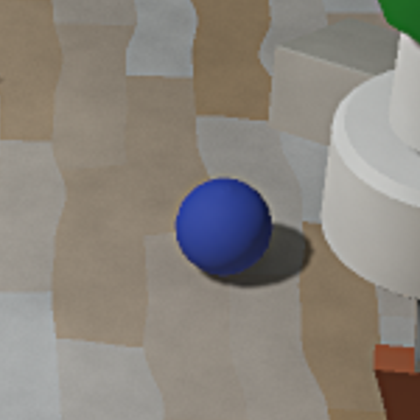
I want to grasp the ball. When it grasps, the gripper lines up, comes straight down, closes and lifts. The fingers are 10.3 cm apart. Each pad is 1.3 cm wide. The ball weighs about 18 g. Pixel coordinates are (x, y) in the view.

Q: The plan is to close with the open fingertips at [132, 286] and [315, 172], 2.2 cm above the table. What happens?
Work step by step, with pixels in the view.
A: Way in: clear.
The fingers overlap it by 1.7 cm from their tips.
Width at the pads: 3.7 cm
Once gripped, the pads press on it about 10° from head-on.
Weight: about 18 g
Center of mass: [223, 226], 0.3 cm horizontally from the middle of where it's gripped
The pads can hold that.
Answer: It's held firmly, and lifts cleanly.
